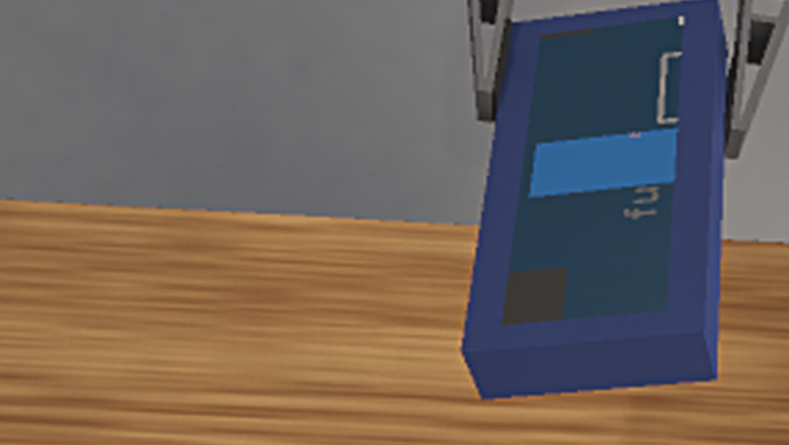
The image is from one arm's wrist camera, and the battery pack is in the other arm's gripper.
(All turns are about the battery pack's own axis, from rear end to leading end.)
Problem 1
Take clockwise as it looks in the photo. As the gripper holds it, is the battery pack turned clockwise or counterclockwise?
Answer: counterclockwise
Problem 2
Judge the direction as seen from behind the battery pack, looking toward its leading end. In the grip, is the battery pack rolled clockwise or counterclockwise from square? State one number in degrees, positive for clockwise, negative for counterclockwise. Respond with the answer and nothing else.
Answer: 18
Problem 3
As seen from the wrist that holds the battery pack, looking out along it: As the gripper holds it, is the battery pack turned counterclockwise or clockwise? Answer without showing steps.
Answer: clockwise
